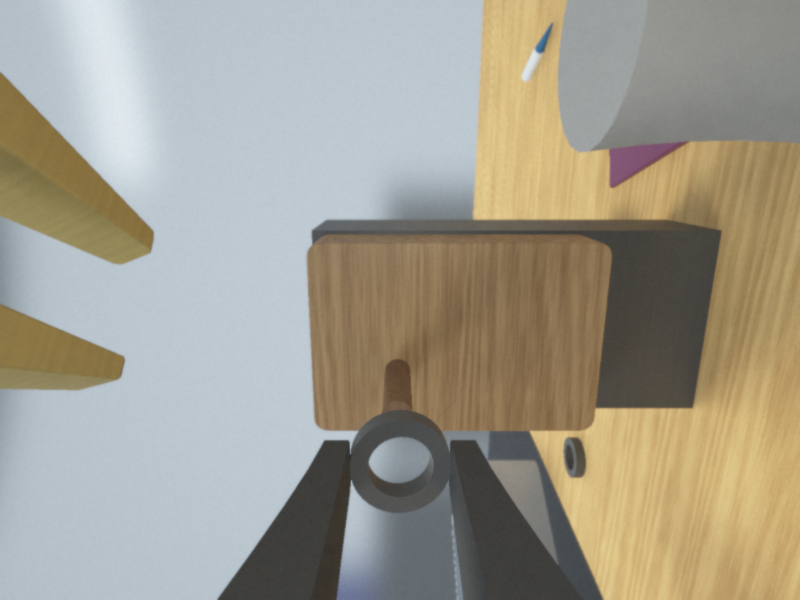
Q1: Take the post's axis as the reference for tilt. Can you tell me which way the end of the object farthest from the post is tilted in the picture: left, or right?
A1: Right
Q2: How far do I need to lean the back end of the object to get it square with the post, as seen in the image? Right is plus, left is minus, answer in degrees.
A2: -4.4°
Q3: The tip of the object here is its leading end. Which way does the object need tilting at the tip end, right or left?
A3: Right
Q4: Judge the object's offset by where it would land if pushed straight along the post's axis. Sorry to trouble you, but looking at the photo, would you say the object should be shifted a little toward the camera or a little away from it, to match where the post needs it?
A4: toward
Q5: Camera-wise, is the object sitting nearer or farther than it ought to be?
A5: farther
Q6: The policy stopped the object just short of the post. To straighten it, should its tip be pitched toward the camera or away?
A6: Its tip should be pitched toward the camera.
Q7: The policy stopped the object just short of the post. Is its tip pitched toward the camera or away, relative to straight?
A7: Its tip is pitched away from the camera.
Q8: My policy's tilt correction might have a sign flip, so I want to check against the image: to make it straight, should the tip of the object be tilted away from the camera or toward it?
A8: The tip should be tilted toward the camera.
